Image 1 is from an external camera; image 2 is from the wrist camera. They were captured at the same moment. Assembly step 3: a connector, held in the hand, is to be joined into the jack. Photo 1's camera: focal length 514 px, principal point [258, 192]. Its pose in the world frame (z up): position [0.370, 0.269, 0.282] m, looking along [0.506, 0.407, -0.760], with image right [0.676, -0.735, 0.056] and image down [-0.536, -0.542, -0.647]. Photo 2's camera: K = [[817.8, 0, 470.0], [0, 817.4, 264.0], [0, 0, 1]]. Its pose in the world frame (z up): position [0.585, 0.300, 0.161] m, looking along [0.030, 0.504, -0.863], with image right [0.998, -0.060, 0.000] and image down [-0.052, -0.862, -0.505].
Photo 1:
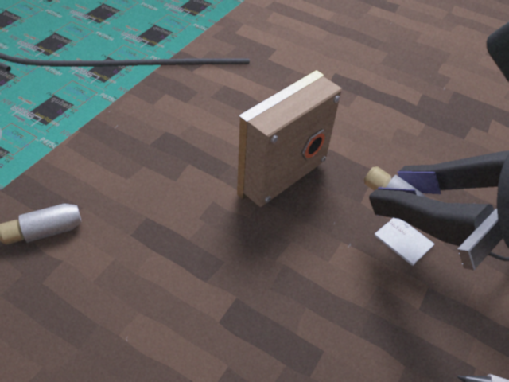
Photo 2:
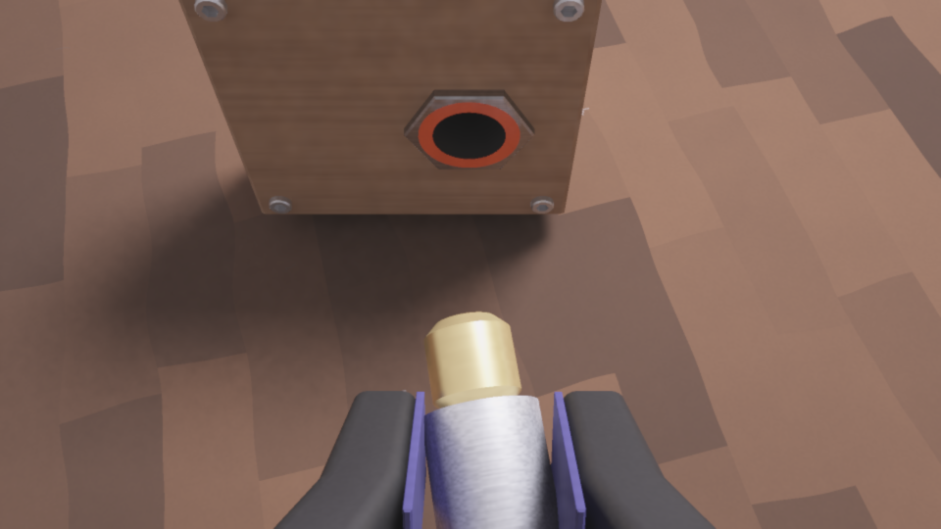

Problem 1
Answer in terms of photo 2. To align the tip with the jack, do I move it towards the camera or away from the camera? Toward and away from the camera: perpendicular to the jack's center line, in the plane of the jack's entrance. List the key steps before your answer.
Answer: Photo 2: tip at [464, 322], jack at [469, 136]
Photo 1: tip at [368, 173], jack at [315, 145]
Let g be the gap along the axis, d the offset away from photo 2's camera, and s the offset to the right in photo 2
s ≈ -0.7 mm
In photo 2 it looks 28.7 mm out along the axis: 0.77 g + 0.63 d = 28.7
In photo 1 it looks -5.4 mm across the axis (down is positive): 0.66 d - 0.75 s = -5.4
Solving: g = 44.6 mm, d = -9.0 mm
=> away
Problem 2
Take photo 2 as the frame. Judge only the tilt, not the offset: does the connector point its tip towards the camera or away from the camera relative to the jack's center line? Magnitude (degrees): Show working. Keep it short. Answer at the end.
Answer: If it were straight, the connector would be seen about 64° from end-on
It's seen about 74° from end-on
Its rear end leans 74 - 64 = 10° away from the camera, so its tip points towards the camera
=> towards, 10 deg
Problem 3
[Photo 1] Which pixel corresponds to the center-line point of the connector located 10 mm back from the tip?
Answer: [381, 182]
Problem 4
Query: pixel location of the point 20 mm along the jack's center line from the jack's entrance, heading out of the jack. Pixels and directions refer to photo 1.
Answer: [337, 161]
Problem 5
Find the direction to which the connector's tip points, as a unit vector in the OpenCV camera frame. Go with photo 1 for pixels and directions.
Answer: [-0.78, -0.59, 0.21]
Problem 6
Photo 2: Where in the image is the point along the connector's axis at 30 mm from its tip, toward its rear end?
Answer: [498, 520]
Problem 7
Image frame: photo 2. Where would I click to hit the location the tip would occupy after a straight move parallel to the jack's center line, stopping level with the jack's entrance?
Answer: [465, 105]
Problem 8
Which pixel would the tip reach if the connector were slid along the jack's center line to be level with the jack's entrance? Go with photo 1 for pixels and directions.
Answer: [316, 136]
